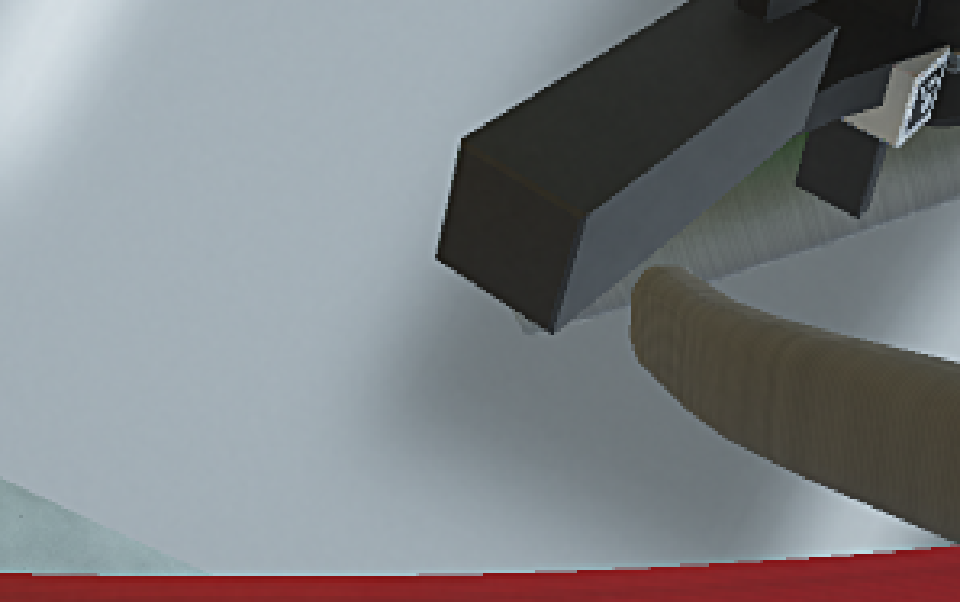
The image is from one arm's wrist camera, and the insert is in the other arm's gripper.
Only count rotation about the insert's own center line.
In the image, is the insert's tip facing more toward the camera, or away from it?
toward
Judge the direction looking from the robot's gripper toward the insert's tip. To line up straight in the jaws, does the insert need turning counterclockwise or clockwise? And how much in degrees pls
clockwise, 3.8 degrees
